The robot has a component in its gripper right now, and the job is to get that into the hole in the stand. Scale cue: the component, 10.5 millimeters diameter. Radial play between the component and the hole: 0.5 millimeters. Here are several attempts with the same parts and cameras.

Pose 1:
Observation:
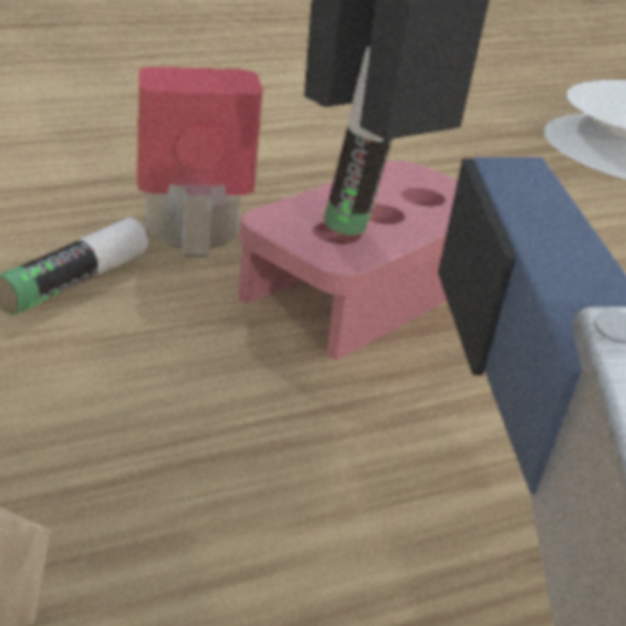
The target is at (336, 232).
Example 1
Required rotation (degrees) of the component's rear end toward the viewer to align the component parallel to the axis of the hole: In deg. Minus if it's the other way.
-7.1

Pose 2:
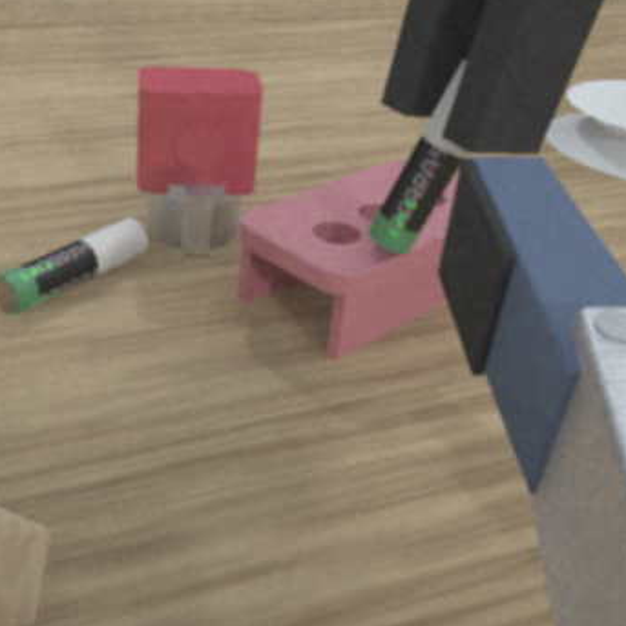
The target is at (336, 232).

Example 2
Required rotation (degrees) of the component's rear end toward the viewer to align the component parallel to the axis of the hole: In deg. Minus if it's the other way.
6.4

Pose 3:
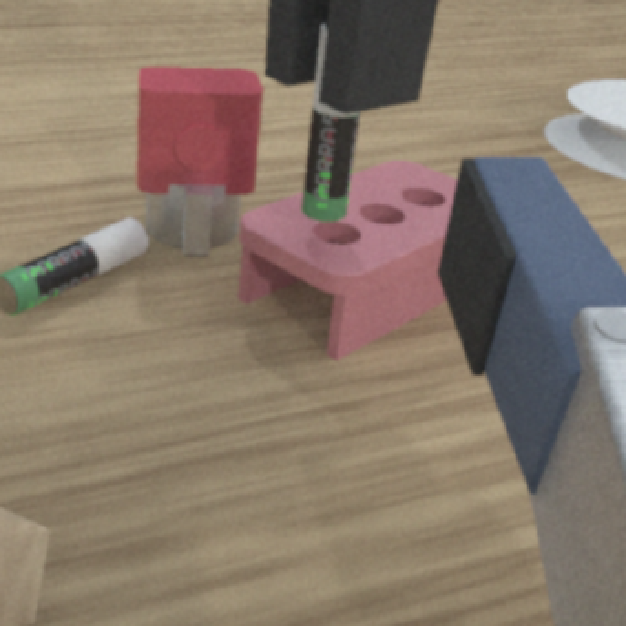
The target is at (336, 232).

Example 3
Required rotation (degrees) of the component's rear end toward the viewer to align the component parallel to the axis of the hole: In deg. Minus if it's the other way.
0.0
